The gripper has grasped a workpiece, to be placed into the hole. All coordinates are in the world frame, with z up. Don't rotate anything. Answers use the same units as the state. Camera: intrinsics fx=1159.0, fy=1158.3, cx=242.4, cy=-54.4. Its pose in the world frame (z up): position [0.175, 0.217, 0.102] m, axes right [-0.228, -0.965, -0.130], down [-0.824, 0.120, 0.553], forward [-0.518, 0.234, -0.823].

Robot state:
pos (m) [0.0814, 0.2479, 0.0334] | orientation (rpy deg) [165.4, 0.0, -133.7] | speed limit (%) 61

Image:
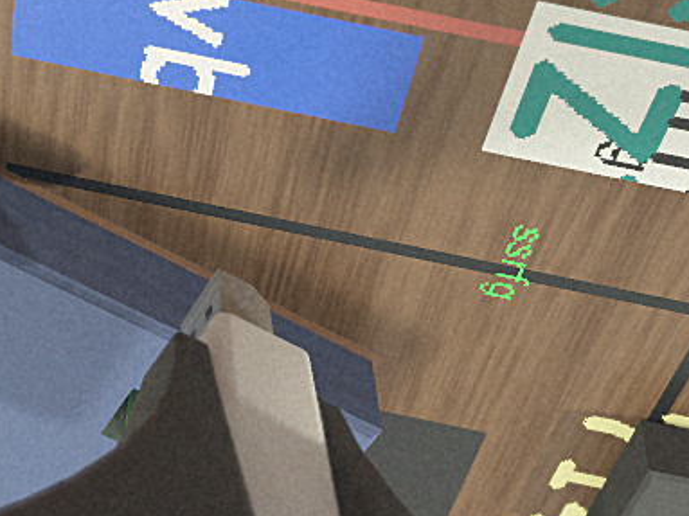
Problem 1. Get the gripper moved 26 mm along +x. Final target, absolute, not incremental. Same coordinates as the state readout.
[0.1074, 0.2479, 0.0334]

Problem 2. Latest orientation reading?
[165.4, 0.0, -133.7]
